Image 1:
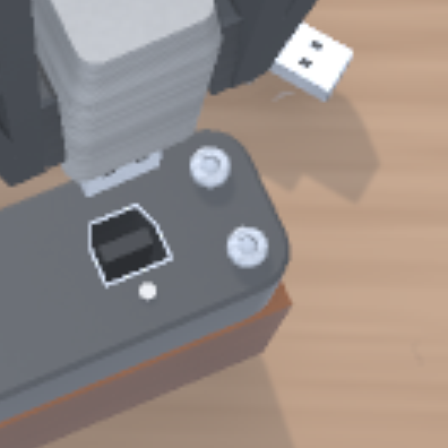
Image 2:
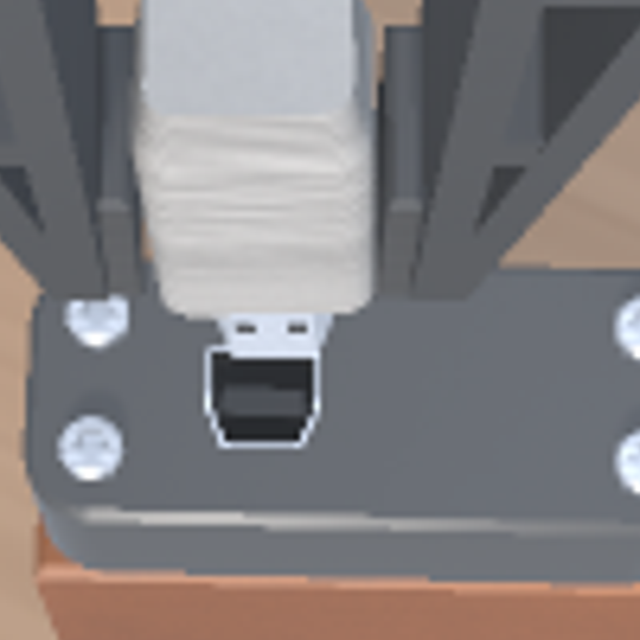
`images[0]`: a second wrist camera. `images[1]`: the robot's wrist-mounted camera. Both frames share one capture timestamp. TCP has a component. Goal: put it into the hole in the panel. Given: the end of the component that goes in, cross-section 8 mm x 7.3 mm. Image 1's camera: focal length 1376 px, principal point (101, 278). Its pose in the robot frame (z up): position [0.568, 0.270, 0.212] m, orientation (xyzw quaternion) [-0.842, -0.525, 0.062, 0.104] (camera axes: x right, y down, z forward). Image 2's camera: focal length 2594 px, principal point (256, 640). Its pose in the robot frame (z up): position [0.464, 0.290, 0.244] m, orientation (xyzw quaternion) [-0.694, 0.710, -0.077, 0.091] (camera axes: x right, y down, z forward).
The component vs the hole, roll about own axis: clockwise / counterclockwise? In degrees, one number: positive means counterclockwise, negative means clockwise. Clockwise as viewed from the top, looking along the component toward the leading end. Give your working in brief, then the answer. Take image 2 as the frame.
Across its leading end, its midline runs from (215, 309) to (334, 307)
Matched to the hole, that would run from (215, 307) to (334, 309)
So it's rolled about 2° counterclockwise
Answer: 2
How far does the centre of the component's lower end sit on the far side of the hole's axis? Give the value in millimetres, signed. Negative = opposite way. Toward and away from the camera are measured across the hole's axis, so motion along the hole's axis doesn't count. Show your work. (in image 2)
Image 2: leading end at (274, 308), hole at (262, 398)
Image 1: leading end at (107, 151), hole at (126, 243)
Let g be the gap along the axis, d the offset away from image 2's camera, and s the offset to the right in image 2
s ≈ 1.2 mm
In image 2 it looks 6.0 mm out along the axis: 0.33 g + 0.95 d - 0.01 s = 6.0
In image 1 it looks 9.1 mm out along the axis: 0.27 g - 0.81 d - 0.52 s = 9.1
Solving: g = 26.9 mm, d = -3.0 mm
Answer: -3.0
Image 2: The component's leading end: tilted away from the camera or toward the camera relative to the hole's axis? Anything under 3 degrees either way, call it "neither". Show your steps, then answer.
If it were straight, the component would be seen about 21° from end-on
It's seen about 22° from end-on
Its top leans 22 - 21 = 1° away from the camera, so its leading end points toward the camera
Answer: neither
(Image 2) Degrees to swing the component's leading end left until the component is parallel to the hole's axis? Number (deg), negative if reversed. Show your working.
Leading end at (274, 308)
30 mm back along its center line: (254, 106)
If it were straight, that would be at (266, 116)
The difference has a component of 11.3 px left
At about 17.73 px/mm, that's 11.3 / 17.73 = 0.6 mm
Its top leans asin(0.6 / 30) = 1° that way, so its leading end points right
Answer: 1
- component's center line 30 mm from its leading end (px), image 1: (122, 32)
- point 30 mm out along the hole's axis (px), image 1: (132, 163)
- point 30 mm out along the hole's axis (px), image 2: (253, 251)
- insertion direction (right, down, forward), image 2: [0.02, 0.24, 0.97]
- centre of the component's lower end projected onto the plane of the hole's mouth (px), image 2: (280, 435)
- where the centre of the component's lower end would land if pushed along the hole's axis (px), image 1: (105, 225)
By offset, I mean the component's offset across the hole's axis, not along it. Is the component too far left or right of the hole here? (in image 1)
left
